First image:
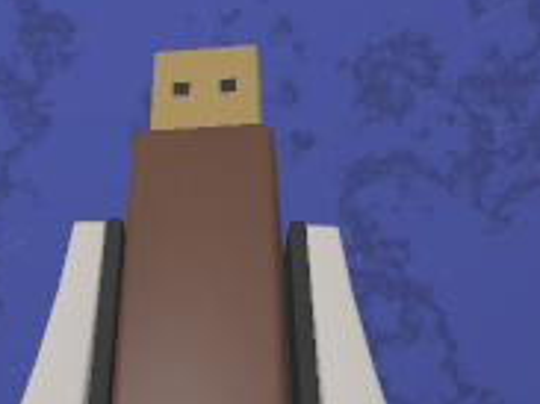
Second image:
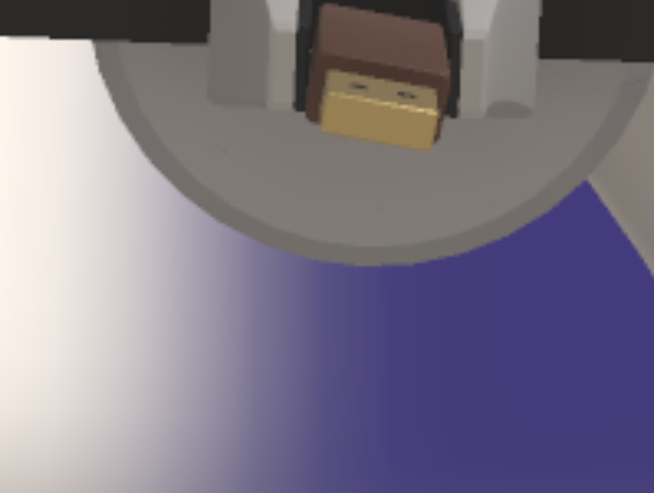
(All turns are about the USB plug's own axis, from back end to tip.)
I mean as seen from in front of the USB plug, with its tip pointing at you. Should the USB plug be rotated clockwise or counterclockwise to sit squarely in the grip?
Counterclockwise
